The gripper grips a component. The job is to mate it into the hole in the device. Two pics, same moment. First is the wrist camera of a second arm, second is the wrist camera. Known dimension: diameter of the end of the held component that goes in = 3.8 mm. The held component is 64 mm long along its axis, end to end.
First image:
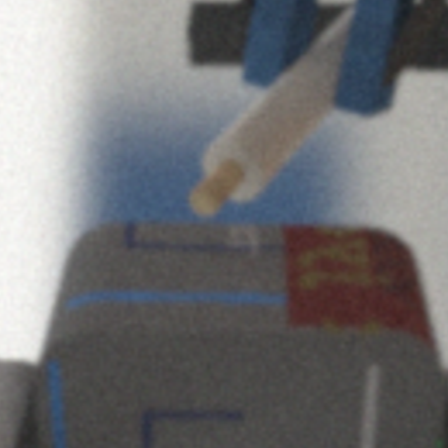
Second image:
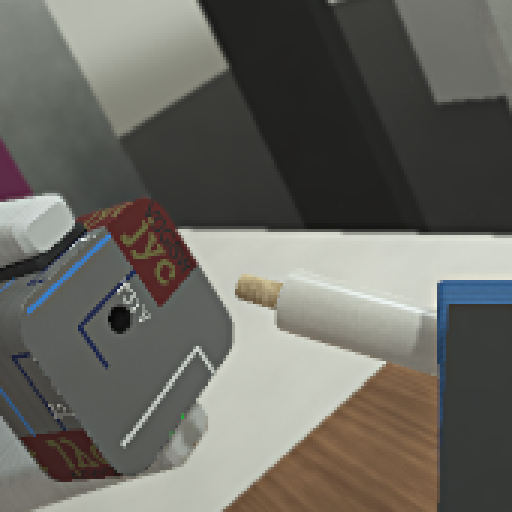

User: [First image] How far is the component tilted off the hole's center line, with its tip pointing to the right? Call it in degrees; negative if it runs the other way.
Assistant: -26.5

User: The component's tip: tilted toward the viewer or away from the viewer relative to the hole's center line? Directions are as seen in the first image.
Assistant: away

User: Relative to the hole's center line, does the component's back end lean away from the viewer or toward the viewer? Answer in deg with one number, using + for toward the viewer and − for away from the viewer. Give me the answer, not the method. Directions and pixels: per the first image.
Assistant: 5.4

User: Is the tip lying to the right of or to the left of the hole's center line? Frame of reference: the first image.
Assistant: left

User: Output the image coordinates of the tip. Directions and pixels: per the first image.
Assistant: (202, 203)

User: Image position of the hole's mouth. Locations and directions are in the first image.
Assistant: (203, 353)

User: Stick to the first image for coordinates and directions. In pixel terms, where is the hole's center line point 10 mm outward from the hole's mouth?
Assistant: (207, 292)

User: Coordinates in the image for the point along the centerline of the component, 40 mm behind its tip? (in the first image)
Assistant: (329, 69)

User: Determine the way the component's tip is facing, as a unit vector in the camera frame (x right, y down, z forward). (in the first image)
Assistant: [-0.46, 0.41, -0.78]

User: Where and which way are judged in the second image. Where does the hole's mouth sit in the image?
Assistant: (120, 319)

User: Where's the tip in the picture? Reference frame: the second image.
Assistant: (242, 286)

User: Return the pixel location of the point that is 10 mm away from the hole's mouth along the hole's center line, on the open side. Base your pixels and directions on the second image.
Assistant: (163, 309)

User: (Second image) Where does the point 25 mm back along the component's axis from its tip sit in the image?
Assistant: (400, 331)

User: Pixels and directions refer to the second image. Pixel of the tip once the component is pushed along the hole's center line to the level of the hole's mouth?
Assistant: (114, 314)

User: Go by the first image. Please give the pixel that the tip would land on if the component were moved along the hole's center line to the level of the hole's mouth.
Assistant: (190, 349)
